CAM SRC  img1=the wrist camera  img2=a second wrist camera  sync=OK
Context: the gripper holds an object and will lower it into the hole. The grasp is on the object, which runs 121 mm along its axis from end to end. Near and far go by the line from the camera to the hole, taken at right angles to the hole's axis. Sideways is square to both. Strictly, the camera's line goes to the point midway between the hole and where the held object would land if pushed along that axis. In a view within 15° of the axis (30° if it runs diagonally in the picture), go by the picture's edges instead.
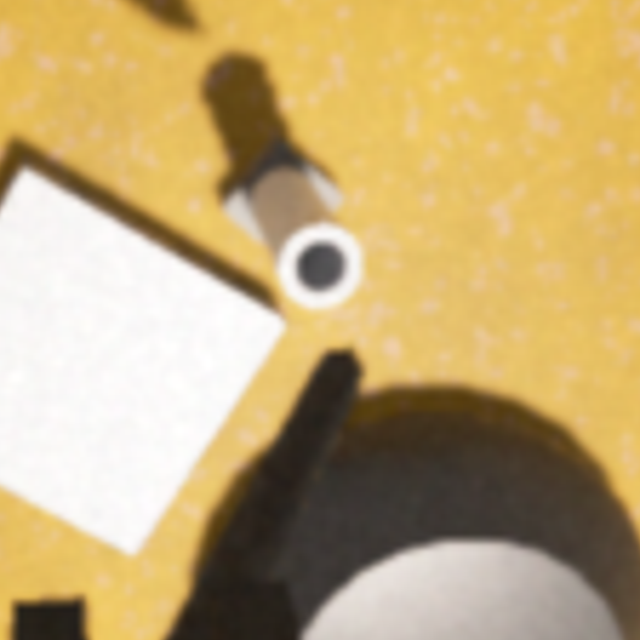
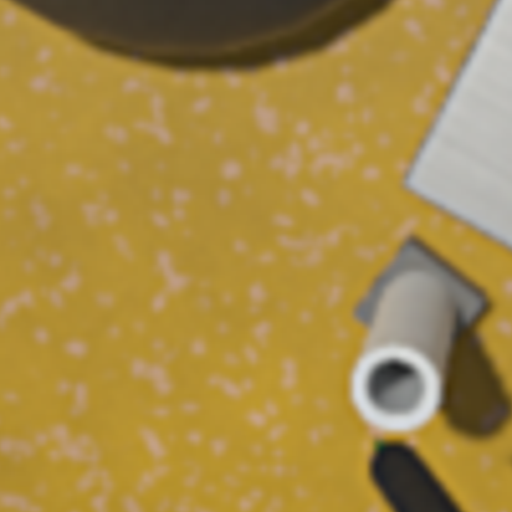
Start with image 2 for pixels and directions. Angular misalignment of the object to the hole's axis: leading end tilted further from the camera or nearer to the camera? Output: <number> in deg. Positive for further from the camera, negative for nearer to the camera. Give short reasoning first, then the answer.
Leading end at (375, 440)
20 mm back along its center line: (411, 489)
If it were straight, that would be at (360, 493)
The difference has a component of 15.8 px nearer to the camera
At about 7.5 px/mm, that's 15.8 / 7.5 = 2.1 mm
Its rear end leans asin(2.1 / 20) = 6° that way, so its leading end points further from the camera
Answer: 6
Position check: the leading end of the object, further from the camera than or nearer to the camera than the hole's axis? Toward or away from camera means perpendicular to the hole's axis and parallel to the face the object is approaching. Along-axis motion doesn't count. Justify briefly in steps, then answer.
Image 2: leading end at (375, 440), hole at (395, 389)
Image 1: leading end at (351, 347), hole at (320, 266)
Let g be the gap along the axis, d the offset away from image 2's camera, and s the offset to the right in image 2
s ≈ -0.7 mm
In image 2 it looks 7.3 mm out along the axis: 0.31 g + 0.95 d = 7.3
In image 1 it looks 12.4 mm out along the axis: 0.3 g - 0.59 d - 0.75 s = 12.4
Solving: g = 33.3 mm, d = -3.2 mm
Answer: nearer
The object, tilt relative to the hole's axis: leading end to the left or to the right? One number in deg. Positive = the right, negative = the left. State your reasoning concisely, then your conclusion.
Leading end at (375, 440)
20 mm back along its center line: (411, 489)
If it were straight, that would be at (360, 493)
The difference has a component of 47.4 px to the right
At about 8.14 px/mm, that's 47.4 / 8.14 = 5.8 mm
Its rear end leans asin(5.8 / 20) = 17° that way, so its leading end points to the left
Answer: -17
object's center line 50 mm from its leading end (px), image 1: (289, 471)
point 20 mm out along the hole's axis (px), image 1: (340, 300)
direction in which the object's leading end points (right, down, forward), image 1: [0.29, -0.43, 0.86]
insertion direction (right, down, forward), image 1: [-0.02, -0.45, 0.89]
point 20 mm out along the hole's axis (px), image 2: (383, 431)
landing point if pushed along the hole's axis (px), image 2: (397, 367)
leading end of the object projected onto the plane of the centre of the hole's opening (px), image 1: (317, 286)
